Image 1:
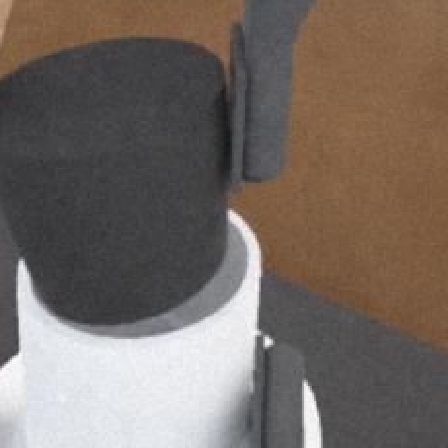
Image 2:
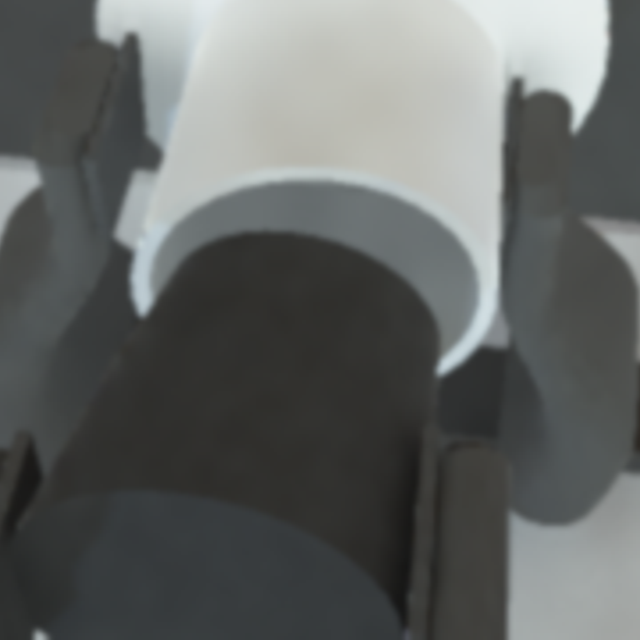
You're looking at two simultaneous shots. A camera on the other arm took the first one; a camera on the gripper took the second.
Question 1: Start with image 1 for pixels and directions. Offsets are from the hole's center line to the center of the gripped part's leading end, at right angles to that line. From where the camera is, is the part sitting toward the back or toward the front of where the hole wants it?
front
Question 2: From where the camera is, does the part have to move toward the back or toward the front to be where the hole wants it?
back
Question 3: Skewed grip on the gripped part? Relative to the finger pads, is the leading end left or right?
Right
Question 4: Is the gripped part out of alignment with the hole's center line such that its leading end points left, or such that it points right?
Right
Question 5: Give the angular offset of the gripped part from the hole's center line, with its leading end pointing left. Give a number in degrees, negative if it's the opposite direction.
-9
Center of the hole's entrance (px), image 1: [143, 258]
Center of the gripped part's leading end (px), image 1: [134, 255]
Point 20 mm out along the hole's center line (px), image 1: [144, 118]
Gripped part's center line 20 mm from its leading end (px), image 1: [107, 113]
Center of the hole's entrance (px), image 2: [316, 293]
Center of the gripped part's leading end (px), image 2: [303, 326]
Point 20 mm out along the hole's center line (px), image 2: [279, 526]
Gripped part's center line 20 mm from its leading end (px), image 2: [219, 565]
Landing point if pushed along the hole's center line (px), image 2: [306, 307]
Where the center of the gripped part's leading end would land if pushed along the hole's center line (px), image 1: [134, 268]
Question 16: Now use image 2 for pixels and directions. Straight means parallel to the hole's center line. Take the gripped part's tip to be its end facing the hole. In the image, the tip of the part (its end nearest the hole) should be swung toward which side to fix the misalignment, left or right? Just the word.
left
